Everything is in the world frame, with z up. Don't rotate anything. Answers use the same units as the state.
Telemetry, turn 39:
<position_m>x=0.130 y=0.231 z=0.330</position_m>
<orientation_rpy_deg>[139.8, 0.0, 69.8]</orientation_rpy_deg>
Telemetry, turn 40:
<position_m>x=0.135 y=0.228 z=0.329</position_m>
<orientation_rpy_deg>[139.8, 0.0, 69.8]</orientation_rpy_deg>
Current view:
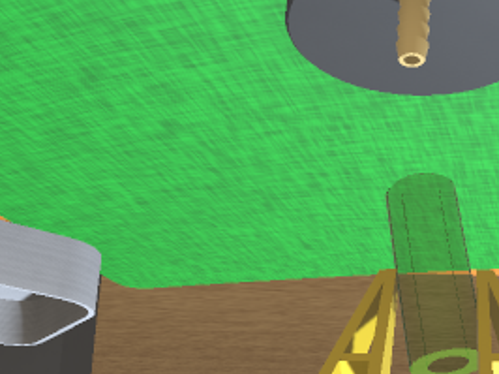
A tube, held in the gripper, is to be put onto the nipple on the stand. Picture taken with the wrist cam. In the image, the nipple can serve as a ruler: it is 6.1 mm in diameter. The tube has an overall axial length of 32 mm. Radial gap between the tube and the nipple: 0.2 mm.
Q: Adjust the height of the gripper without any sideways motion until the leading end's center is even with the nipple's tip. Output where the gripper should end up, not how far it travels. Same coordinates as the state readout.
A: x=0.135 y=0.228 z=0.303
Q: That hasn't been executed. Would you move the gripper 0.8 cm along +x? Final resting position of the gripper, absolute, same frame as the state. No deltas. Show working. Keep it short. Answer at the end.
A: Now at x=0.135 y=0.228 z=0.329
Move by x=0.008 y=0.000 z=0.000
x: 0.135 + 0.008 = 0.143
y: 0.228 + 0.000 = 0.228
z: 0.329 + 0.000 = 0.329
Answer: x=0.143 y=0.228 z=0.329
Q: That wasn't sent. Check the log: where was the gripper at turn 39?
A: x=0.130 y=0.231 z=0.330
